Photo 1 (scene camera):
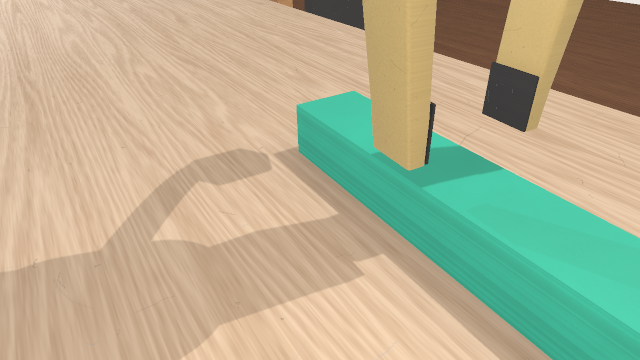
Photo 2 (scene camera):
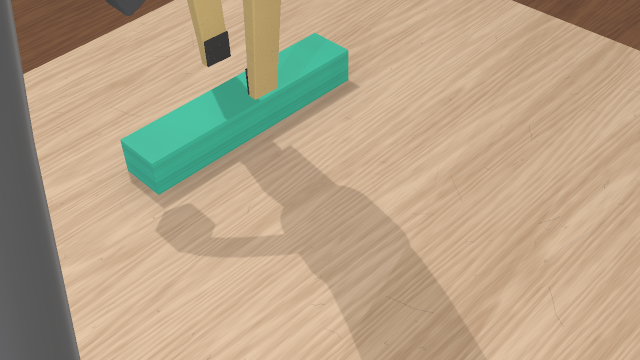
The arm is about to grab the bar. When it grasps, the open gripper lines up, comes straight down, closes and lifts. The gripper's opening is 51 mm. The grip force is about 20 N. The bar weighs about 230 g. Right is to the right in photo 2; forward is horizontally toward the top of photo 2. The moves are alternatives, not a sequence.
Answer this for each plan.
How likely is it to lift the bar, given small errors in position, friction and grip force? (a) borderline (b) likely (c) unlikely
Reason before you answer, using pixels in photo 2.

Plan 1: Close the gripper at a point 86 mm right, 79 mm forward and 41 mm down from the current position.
Open fingertips: [328, 48] and [367, 70]
Their height above the table: 6 mm
Way in: clear.
Between the pads: nothing. They close 4 mm to the side of it.
Answer: c

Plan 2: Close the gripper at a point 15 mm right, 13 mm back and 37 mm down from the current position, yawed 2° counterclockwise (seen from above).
Open fingertips: [240, 108] and [282, 135]
Their height above the table: 10 mm
Way in: a finger hits the bar at [226, 94].
Answer: c
